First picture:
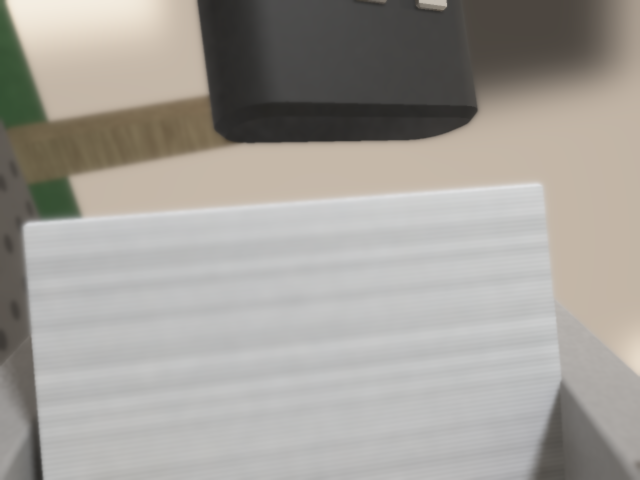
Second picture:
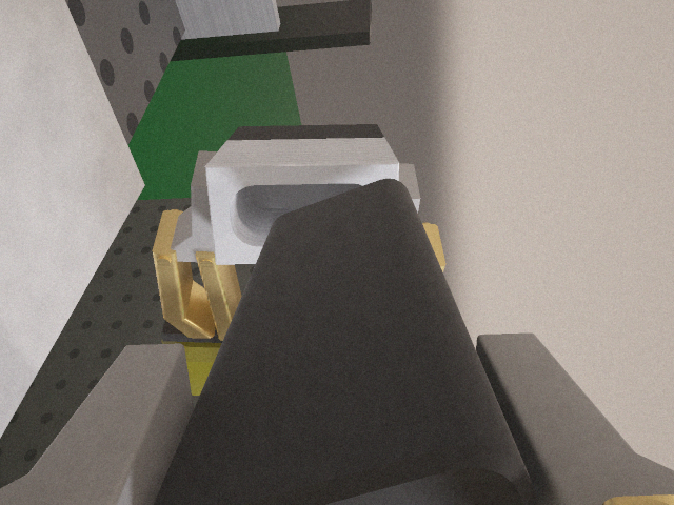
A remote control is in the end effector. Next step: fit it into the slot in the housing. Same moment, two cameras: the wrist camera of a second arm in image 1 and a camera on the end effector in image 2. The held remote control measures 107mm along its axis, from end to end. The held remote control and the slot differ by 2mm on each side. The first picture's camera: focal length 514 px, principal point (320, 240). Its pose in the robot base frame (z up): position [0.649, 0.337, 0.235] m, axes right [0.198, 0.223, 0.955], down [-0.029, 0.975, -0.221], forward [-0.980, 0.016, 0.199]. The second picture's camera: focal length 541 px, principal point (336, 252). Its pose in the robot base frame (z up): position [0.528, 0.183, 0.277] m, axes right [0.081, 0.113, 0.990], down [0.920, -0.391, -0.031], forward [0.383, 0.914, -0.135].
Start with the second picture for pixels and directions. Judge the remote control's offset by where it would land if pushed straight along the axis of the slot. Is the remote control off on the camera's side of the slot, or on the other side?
the camera's side
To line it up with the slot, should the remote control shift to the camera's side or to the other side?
the other side
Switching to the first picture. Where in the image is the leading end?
(355, 130)
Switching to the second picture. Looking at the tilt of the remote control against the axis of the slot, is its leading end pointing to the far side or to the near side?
Far side
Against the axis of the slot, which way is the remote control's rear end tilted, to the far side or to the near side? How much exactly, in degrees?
2 degrees to the near side
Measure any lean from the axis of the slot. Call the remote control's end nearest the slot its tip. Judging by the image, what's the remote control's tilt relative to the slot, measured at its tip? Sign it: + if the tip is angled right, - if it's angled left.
2°
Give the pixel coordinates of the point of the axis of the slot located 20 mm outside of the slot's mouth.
(302, 239)
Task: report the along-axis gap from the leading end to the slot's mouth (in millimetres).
11.1
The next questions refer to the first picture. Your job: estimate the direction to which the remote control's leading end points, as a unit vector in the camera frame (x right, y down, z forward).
[0.14, 0.99, -0.04]
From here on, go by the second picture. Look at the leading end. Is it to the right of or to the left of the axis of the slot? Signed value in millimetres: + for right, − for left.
+10.7
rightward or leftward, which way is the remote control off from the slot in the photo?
rightward
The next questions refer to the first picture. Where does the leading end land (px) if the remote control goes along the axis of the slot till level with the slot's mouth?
(362, 207)
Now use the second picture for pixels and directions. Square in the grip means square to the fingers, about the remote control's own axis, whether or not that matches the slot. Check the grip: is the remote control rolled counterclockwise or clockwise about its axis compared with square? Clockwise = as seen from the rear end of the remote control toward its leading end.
Counterclockwise
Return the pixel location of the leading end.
(341, 220)
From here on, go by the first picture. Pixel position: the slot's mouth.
(289, 212)
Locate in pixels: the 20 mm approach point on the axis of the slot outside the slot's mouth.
(276, 67)
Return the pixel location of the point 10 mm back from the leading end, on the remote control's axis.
(346, 62)
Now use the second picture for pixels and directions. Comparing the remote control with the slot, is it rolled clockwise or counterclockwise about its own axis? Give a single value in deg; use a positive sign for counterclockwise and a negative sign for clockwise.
+20
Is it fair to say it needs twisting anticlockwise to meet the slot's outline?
No
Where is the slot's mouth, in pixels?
(304, 215)
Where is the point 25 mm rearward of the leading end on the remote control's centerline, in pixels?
(340, 252)
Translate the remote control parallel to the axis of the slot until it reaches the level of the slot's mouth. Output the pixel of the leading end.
(340, 208)
